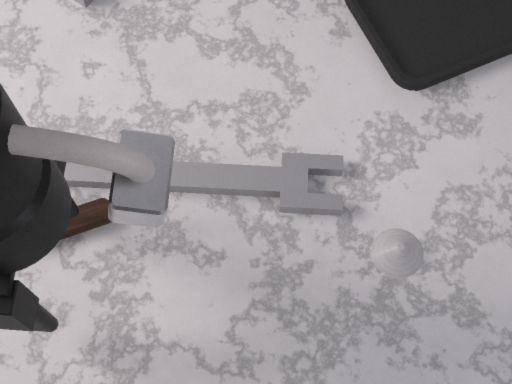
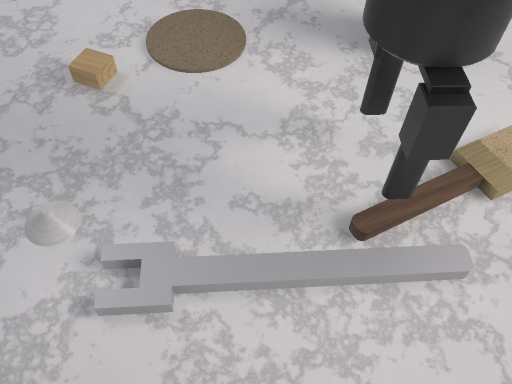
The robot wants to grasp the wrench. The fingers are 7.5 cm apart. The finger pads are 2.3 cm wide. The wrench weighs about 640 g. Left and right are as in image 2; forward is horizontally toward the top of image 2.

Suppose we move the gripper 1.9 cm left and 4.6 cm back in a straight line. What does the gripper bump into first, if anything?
Nothing
